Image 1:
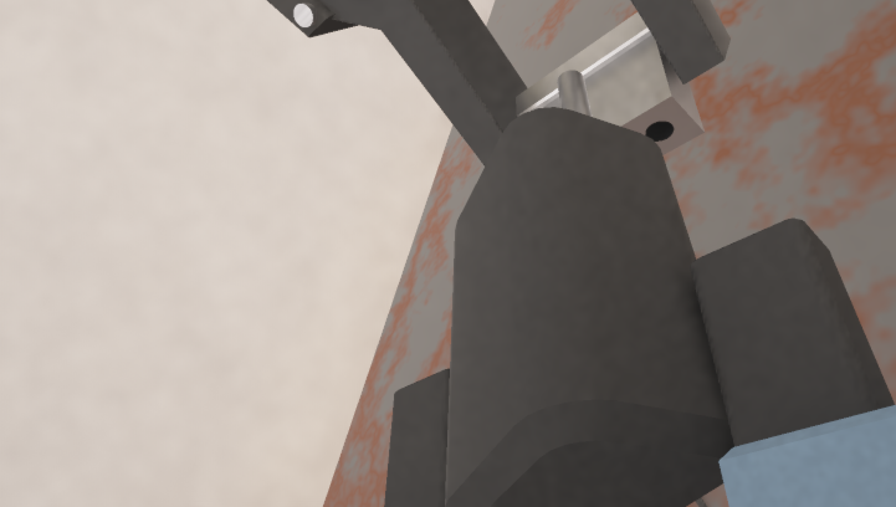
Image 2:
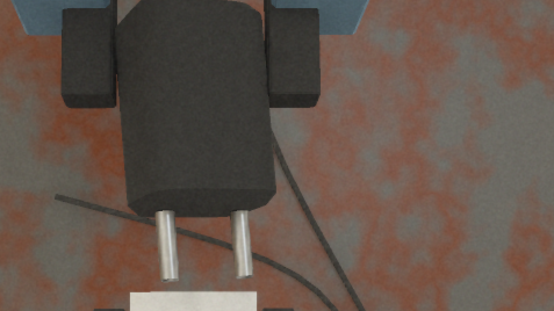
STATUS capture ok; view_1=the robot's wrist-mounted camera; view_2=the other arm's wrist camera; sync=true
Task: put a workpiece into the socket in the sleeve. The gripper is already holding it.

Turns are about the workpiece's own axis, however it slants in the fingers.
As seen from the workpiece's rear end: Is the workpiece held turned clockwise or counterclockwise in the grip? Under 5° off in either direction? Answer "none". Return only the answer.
Counterclockwise
